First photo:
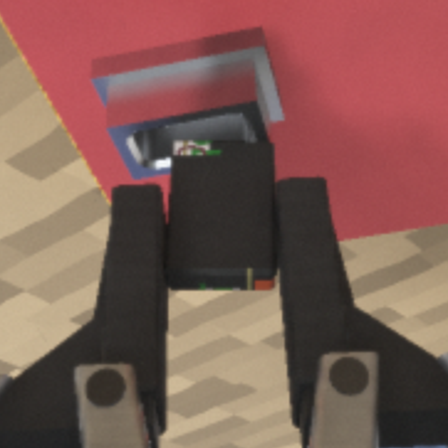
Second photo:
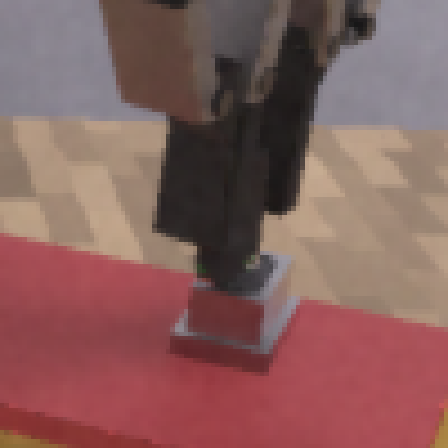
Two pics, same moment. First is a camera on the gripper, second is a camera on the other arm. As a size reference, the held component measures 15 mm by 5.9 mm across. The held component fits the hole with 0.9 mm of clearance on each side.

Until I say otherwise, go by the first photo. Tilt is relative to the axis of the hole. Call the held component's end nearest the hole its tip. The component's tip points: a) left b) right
b
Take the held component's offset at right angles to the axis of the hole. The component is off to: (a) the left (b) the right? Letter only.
b
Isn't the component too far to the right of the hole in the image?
Yes
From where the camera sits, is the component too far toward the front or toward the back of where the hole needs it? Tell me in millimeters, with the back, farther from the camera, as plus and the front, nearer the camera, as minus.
+1.2 mm
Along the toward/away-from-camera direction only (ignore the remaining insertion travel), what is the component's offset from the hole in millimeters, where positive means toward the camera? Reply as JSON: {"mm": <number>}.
{"mm": -1.2}
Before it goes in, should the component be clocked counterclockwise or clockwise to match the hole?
counterclockwise
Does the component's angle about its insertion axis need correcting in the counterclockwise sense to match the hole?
Yes.
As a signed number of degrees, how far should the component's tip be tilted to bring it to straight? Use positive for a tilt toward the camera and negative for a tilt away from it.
-3°
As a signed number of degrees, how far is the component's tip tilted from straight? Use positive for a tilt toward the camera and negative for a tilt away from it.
+3°
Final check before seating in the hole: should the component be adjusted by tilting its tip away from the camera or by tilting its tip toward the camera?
It should be adjusted by tilting its tip 3° away from the camera.
